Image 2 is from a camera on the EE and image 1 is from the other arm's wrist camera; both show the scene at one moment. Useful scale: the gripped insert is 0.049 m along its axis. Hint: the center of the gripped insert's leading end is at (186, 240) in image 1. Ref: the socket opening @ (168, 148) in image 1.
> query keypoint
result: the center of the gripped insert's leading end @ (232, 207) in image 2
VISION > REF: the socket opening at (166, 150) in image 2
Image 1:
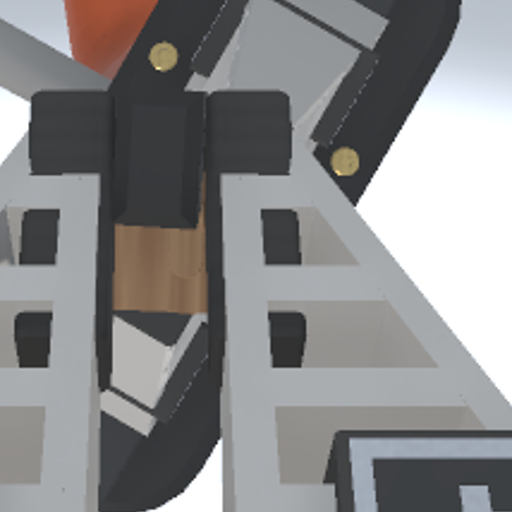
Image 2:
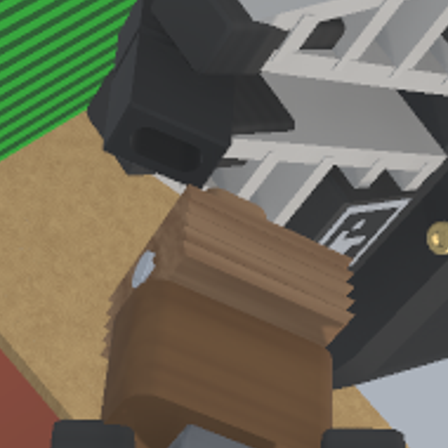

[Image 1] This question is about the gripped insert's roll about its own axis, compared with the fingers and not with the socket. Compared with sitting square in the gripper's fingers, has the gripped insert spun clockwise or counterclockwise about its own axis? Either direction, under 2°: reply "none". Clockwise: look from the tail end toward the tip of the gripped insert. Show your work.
Across its tip, its midline runs from (169, 239) to (202, 240)
Square in the fingers, that would run from (171, 231) to (200, 248)
So it's rolled about 28° clockwise
Final answer: clockwise
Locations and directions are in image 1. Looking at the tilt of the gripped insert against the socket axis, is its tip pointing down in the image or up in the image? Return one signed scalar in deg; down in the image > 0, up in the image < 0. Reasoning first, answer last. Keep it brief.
Tip at (186, 240)
10 mm back along its center line: (188, 229)
If it were straight, that would be at (188, 231)
The difference has a component of 1.5 px up in the image
At about 8.74 px/mm, that's 1.5 / 8.74 = 0.2 mm
Its tail end leans asin(0.2 / 10) = 1° that way, so its tip points down in the image
Final answer: 1
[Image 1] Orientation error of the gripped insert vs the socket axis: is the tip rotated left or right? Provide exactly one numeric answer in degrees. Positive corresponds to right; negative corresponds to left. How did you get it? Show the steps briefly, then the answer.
Tip at (186, 240)
10 mm back along its center line: (188, 229)
If it were straight, that would be at (188, 231)
The difference has a component of 0.0 px right
At about 8.72 px/mm, that's 0.0 / 8.72 = 0.0 mm
Its tail end leans asin(0.0 / 10) = 0° that way
Final answer: 0
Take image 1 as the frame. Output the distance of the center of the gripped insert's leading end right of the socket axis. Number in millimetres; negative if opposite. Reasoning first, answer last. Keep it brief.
Tip at (186, 240), socket at (168, 148)
Gap along the axis ≈ 1.8 mm
Pushed straight in, it lands at (185, 241)
Its miss has a component of 17.4 px right
Scale that way ≈ 9.44 px/mm
Offset = 17.4 / 9.44 = 1.8 mm
Final answer: 1.8
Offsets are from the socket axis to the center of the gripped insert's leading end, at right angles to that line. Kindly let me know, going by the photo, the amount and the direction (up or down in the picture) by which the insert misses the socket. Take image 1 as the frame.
Down, 9.8 mm
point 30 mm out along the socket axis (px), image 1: (178, 139)
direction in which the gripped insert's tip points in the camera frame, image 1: [-0.05, 0.05, -1.00]
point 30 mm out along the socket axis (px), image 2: (147, 348)
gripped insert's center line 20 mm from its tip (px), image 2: (224, 334)
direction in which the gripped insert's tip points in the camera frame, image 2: [0.07, -0.78, 0.63]
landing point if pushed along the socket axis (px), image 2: (233, 197)
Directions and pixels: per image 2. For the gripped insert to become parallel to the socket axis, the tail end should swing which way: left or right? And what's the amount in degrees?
1° right
